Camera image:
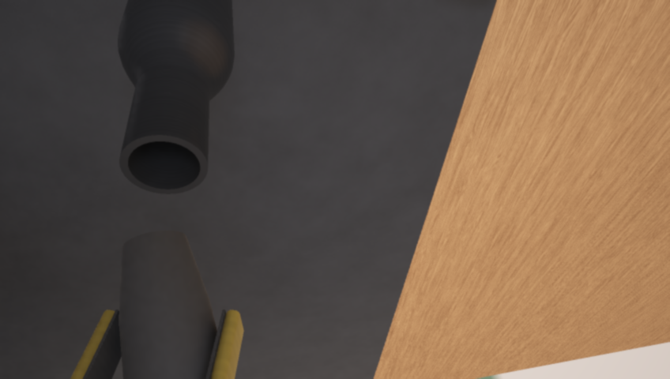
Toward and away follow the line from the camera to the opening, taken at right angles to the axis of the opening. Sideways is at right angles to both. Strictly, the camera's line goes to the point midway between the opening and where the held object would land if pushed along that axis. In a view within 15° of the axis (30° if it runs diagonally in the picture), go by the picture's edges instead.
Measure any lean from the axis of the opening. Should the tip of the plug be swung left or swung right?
It should be swung right.

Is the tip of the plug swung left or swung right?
It's swung left.

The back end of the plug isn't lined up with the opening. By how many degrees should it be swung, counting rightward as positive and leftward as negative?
-14°

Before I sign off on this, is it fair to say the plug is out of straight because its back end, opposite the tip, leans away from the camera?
Yes

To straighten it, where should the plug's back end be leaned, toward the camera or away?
It should be leaned toward the camera.

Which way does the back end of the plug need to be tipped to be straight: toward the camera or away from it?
The back end needs to be tipped toward the camera.

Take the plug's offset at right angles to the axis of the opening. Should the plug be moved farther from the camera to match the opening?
Yes

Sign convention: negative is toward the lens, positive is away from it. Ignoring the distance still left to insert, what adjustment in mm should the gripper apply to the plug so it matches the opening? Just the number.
4.5

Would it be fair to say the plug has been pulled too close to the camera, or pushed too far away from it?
pulled
